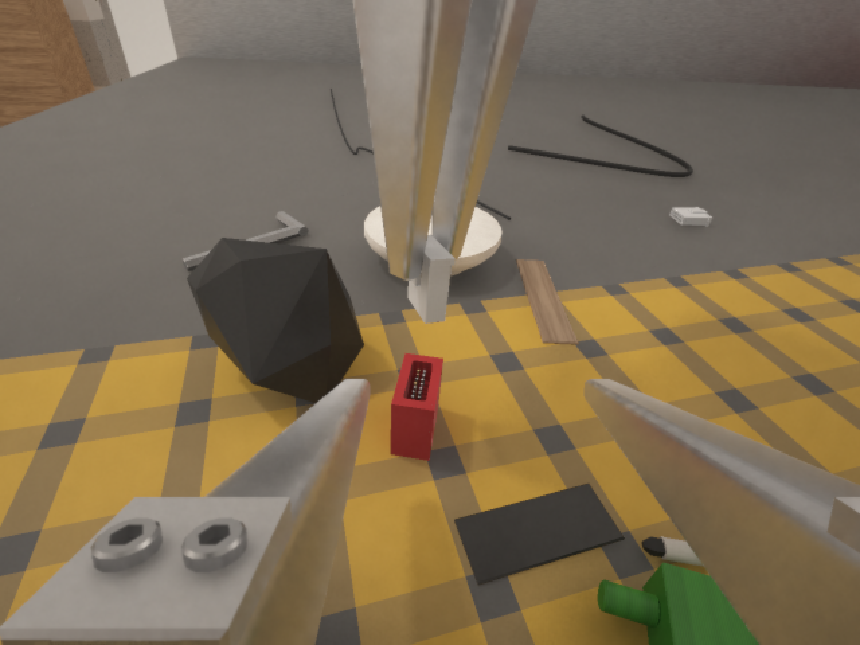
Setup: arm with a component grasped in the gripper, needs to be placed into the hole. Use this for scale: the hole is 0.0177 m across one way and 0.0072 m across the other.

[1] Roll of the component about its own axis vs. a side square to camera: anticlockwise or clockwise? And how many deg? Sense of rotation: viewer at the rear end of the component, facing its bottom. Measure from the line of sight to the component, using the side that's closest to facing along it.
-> 22° anticlockwise

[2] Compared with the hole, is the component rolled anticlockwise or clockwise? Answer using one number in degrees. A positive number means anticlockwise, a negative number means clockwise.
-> +27

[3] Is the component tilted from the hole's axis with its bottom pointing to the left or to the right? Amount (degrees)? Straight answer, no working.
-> 1° left

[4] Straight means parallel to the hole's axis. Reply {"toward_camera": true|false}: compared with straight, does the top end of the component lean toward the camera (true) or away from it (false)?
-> {"toward_camera": false}

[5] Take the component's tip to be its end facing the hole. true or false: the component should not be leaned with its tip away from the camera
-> false

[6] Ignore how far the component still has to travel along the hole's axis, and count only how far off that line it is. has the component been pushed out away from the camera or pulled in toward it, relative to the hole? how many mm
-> pushed out away from the camera, 5.4 mm

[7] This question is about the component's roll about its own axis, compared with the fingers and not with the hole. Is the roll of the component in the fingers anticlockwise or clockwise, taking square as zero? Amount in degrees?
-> 32° clockwise
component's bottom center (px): (425, 309)
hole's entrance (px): (418, 379)
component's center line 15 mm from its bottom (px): (429, 263)
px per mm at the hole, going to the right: 3.0
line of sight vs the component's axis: 61°
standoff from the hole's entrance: 25.0 mm
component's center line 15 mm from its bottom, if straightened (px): (428, 266)
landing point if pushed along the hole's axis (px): (421, 368)
